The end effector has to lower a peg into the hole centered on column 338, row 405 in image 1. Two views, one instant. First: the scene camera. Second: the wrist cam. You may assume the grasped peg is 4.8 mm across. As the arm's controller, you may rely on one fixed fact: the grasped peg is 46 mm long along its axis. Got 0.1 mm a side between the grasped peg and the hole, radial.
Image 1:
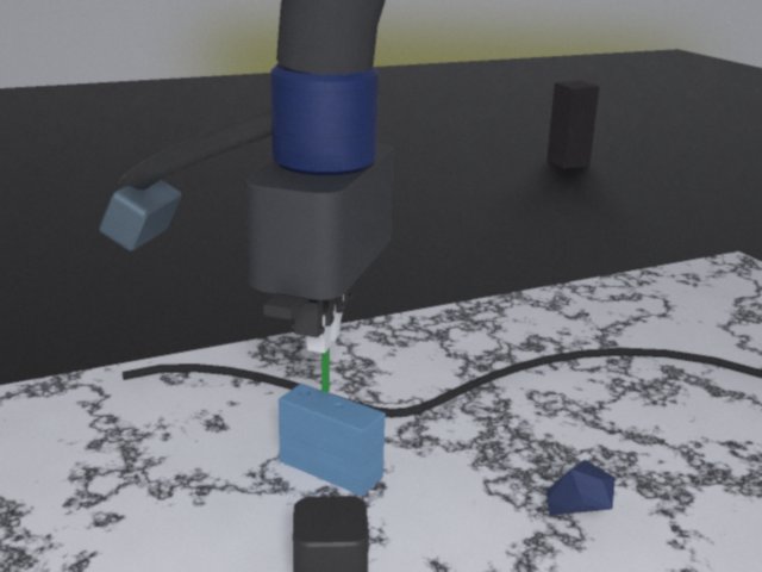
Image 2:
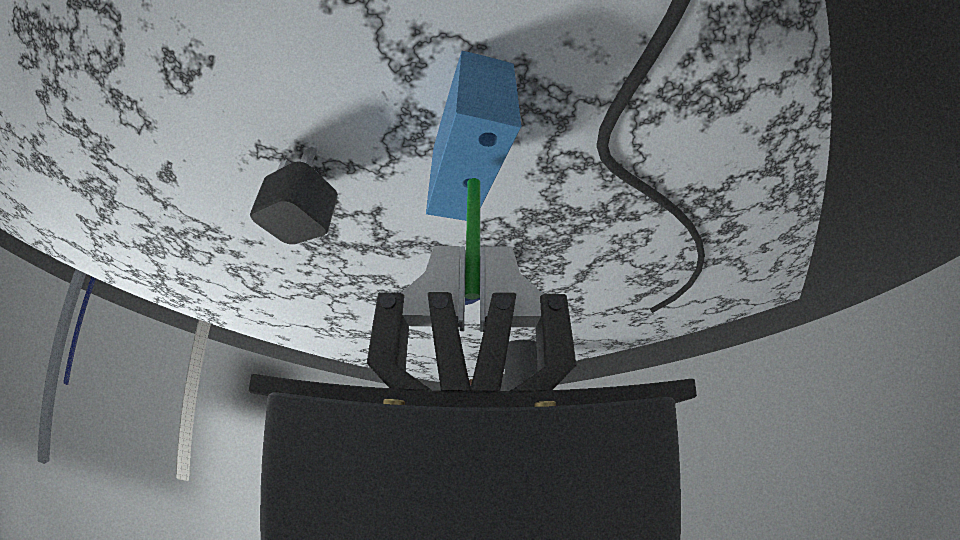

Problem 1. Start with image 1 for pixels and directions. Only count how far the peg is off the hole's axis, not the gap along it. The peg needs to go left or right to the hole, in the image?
Right
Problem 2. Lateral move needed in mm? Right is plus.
8 mm
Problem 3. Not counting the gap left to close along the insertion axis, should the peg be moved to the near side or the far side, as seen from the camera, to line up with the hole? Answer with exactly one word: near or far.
near
